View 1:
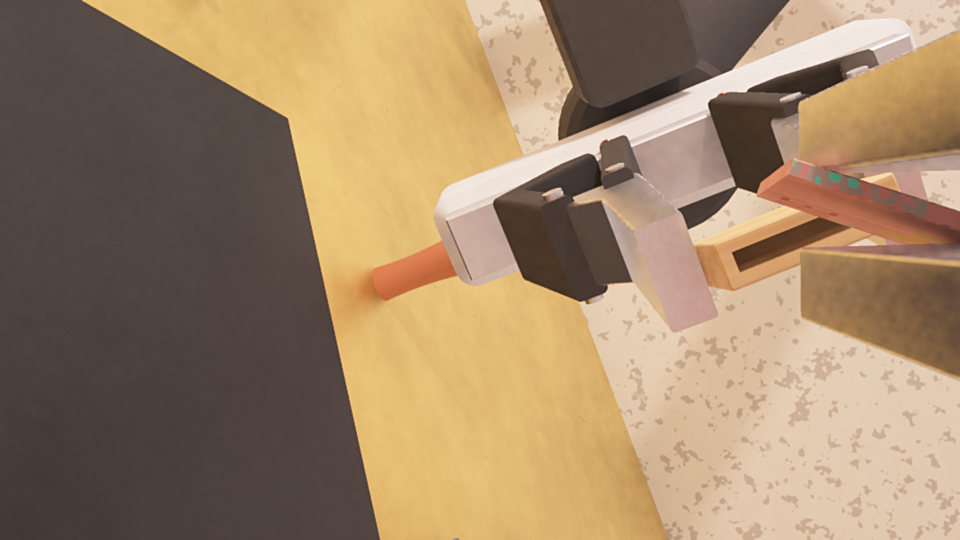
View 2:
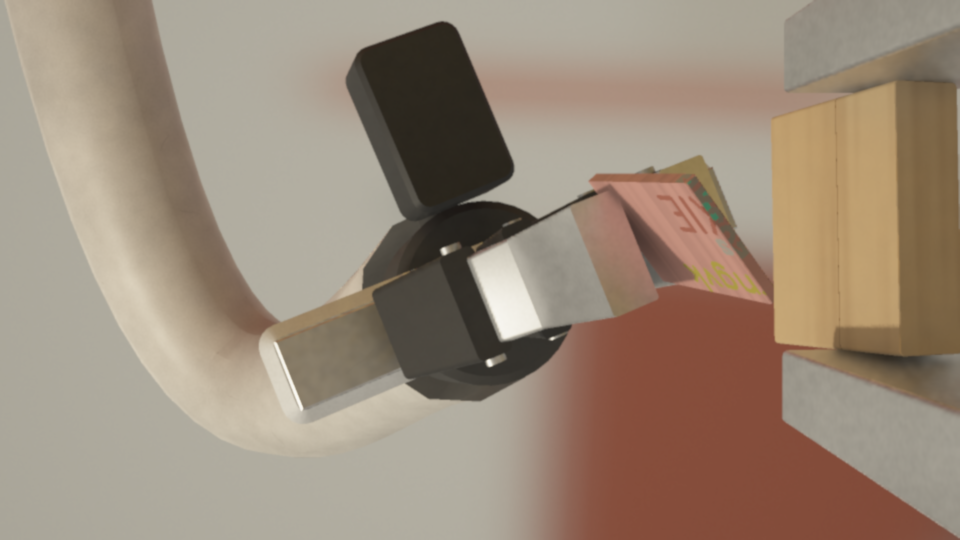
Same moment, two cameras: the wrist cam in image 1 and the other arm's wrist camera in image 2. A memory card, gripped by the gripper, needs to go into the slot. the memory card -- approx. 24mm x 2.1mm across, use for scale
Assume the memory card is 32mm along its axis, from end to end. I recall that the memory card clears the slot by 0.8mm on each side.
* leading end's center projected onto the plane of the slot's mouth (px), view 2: (786, 236)
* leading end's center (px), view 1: (840, 216)
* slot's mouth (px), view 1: (812, 232)
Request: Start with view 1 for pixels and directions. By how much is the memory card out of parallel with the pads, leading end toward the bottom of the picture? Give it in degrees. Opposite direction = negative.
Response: 3
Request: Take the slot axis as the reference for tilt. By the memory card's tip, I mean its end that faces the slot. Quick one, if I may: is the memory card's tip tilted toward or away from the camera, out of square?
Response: Away
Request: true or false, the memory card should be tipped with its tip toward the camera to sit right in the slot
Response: true
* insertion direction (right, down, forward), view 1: [0.06, -0.02, 1.00]
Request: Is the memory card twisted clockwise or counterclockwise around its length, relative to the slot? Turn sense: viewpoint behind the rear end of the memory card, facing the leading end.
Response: clockwise
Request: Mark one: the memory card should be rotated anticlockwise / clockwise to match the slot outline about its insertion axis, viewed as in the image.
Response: anticlockwise
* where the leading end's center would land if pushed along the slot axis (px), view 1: (812, 219)
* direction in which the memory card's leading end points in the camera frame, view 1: [0.18, 0.00, 0.98]
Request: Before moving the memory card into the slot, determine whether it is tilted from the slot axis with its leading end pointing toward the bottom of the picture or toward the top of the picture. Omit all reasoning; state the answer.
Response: down
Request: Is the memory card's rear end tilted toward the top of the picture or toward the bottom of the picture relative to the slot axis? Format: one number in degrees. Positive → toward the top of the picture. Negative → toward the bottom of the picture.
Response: 2
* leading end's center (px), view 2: (734, 240)
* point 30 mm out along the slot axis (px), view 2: (689, 240)
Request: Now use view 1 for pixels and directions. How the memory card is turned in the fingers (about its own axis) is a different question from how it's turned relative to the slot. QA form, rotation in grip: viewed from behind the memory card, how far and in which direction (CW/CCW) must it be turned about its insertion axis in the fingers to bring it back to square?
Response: 20° CCW
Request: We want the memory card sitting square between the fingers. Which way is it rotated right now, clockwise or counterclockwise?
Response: Right now it's rotated clockwise, by 20°.
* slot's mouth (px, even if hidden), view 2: (798, 230)
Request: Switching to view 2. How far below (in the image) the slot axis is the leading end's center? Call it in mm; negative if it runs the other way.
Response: 0.7
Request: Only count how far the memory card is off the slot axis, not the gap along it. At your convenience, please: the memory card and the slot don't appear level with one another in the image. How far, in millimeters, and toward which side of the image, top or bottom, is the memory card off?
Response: Toward the bottom, 0.7 mm
